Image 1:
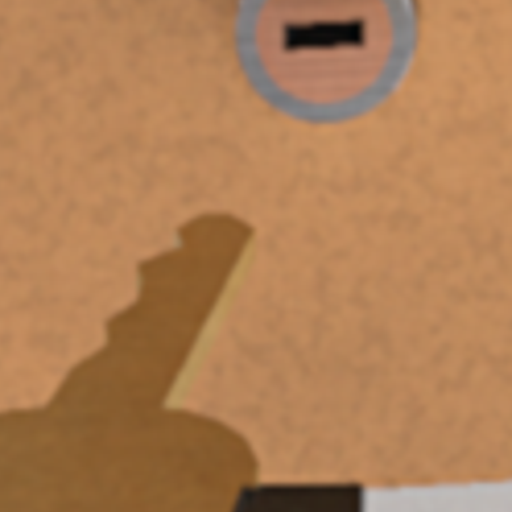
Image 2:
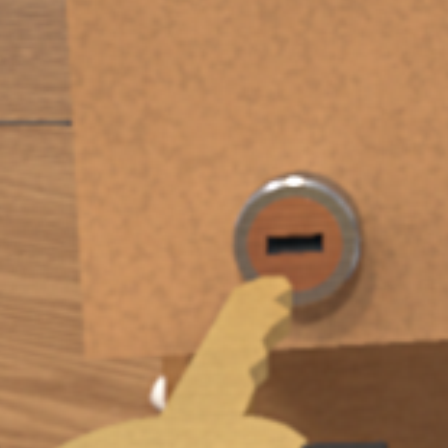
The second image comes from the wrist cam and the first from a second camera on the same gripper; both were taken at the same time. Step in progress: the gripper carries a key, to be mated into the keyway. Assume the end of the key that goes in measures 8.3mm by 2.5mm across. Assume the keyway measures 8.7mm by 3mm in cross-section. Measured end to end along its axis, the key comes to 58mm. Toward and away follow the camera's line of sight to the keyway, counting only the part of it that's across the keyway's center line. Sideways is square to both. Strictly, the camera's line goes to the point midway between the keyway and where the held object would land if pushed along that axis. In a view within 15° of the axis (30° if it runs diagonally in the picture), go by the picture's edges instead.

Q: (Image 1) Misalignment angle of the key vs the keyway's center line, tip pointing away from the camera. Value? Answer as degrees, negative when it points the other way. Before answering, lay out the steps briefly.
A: If it were straight, the key would be seen about 26° from end-on
It's seen about 27° from end-on
Its rear end leans 27 - 26 = 1° away from the camera, so its tip points toward the camera
Answer: -1
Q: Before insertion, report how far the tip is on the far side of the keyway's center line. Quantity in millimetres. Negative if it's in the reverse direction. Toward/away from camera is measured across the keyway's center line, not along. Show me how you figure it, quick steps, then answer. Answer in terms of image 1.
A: Image 1: tip at (216, 227), keyway at (324, 34)
Image 2: tip at (274, 286), keyway at (294, 244)
Let g be the gap along the axis, d the offset away from image 1's camera, and s the offset to the right in image 1
s ≈ -0.3 mm
In image 1 it looks 18.2 mm out along the axis: 0.34 g + 0.94 d = 18.2
In image 2 it looks 5.4 mm out along the axis: 0.43 g - 0.9 d = 5.4
Solving: g = 30.2 mm, d = 8.4 mm
Answer: 8.4
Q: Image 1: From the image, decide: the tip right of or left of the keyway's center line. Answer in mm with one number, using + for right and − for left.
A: -0.3
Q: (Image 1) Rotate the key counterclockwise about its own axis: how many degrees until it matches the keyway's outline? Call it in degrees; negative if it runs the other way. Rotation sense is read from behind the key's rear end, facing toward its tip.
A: 3
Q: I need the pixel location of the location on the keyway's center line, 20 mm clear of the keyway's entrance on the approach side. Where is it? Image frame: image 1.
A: (287, 103)
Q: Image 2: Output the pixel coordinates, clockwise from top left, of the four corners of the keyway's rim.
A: (265, 235), (323, 232), (324, 252), (266, 255)
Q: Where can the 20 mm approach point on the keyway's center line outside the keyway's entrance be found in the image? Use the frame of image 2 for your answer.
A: (260, 306)
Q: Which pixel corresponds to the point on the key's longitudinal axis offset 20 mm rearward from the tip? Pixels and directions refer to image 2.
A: (231, 370)
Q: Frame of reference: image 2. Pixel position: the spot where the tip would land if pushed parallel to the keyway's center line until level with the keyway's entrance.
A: (323, 196)
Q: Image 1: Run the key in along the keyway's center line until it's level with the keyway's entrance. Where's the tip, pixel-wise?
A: (283, 103)
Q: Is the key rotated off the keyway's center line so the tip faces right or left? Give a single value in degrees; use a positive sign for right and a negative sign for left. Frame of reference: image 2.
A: -1
